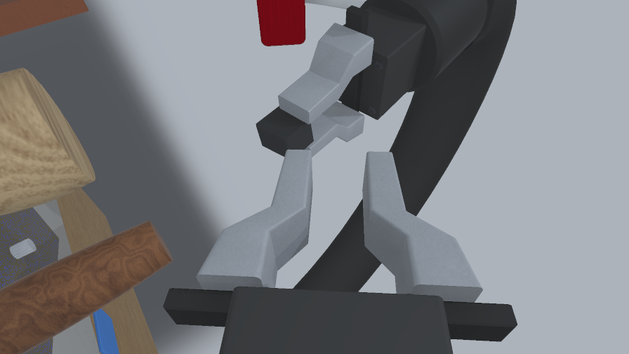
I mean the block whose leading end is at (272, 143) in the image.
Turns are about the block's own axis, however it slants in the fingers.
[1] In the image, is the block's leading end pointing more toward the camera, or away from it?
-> Toward
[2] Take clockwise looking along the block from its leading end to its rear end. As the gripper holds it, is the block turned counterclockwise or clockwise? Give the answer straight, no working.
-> Counterclockwise
